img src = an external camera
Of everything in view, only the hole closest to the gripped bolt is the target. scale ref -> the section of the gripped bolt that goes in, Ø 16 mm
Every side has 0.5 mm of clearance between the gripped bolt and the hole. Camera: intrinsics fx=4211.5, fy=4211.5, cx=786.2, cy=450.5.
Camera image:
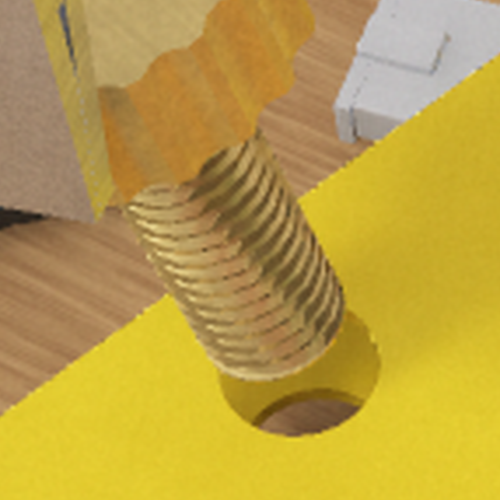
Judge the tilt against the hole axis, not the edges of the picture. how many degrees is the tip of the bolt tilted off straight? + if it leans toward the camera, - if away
+4°
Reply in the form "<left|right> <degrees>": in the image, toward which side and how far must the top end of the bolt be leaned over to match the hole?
right 11
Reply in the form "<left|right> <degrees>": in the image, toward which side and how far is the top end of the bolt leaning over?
left 11
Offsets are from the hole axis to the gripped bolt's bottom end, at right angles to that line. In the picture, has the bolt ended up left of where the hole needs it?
Yes
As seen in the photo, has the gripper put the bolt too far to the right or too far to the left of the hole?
It has put it too far to the left.
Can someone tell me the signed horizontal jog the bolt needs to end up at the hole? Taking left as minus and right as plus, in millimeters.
+1.5 mm
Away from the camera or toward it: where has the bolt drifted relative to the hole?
Away from it
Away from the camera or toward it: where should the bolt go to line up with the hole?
Toward it
